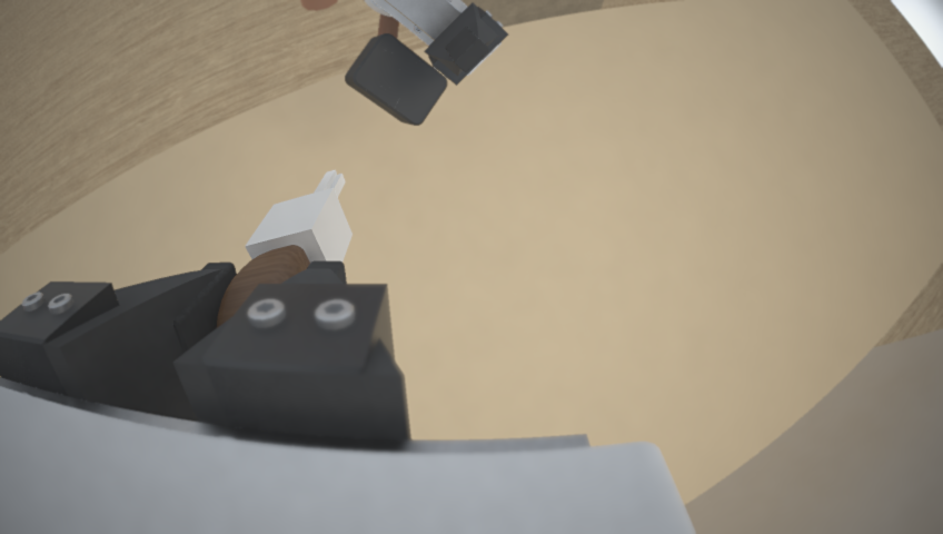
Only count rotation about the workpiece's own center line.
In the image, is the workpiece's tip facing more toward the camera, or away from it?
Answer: away
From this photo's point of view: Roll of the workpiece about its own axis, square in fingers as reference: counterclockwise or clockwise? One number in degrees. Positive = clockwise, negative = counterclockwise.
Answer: -13
